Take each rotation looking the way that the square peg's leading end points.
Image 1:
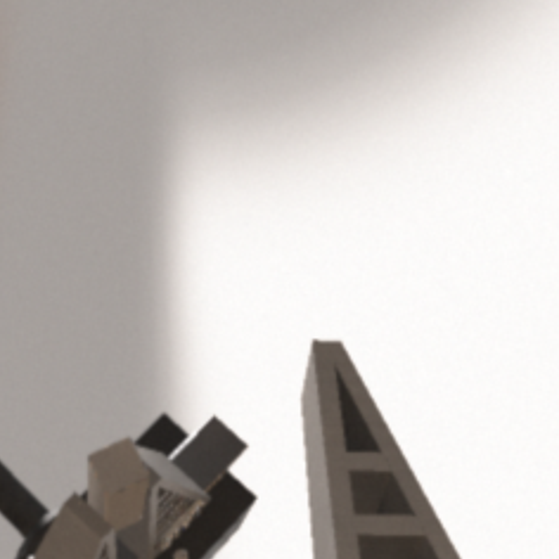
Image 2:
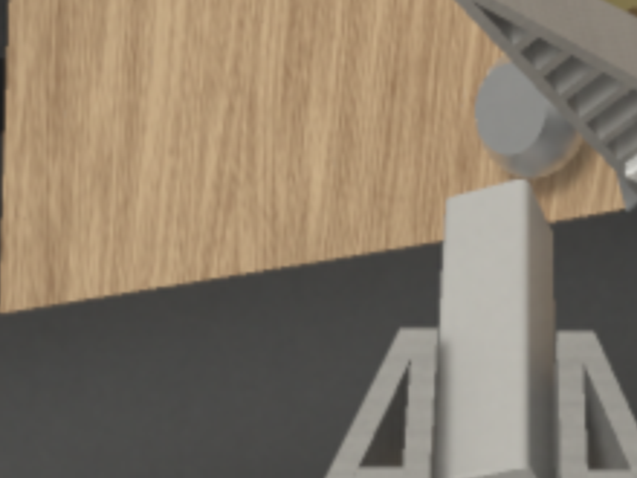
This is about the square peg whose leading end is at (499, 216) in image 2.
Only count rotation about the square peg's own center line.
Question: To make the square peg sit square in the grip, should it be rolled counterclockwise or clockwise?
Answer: Clockwise

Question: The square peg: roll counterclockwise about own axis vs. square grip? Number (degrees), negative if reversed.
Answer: 21

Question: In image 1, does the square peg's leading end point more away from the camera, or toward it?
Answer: Toward
